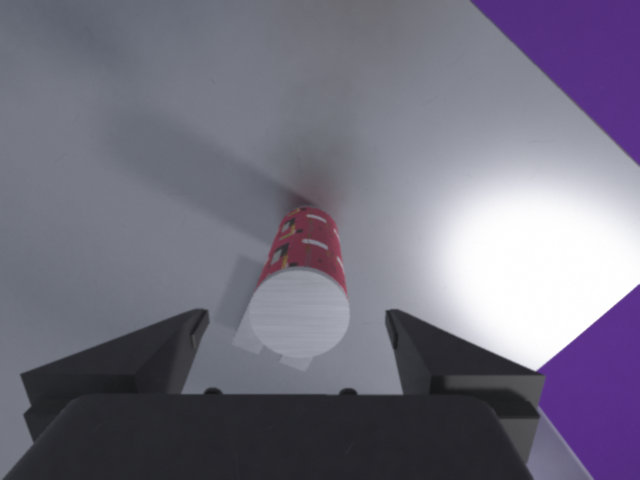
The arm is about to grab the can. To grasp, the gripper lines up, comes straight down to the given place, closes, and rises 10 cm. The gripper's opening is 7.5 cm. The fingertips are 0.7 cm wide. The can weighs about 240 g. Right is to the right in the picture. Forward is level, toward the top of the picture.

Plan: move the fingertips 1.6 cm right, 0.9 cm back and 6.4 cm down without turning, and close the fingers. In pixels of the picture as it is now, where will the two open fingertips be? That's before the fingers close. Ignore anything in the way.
(268, 272) and (392, 272)

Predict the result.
A finger hits the can on the way in.
